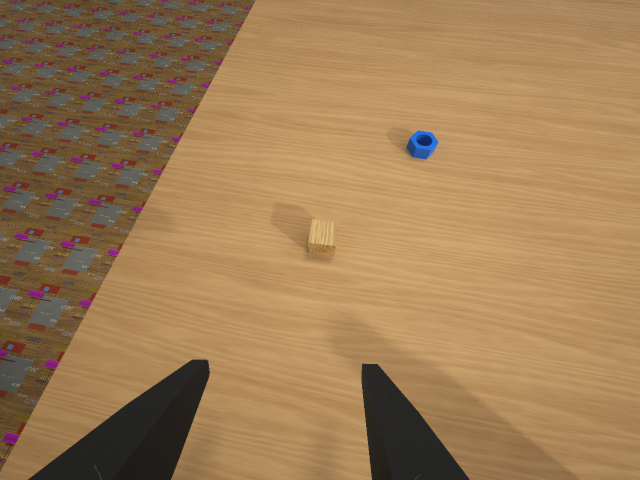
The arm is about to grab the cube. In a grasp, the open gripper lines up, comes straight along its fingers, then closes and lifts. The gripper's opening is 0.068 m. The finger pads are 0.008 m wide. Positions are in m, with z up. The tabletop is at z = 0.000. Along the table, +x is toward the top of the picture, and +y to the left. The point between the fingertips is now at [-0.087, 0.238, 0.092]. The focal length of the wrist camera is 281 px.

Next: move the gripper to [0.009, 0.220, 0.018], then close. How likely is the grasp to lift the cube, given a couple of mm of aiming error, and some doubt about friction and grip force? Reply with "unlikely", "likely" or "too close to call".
likely
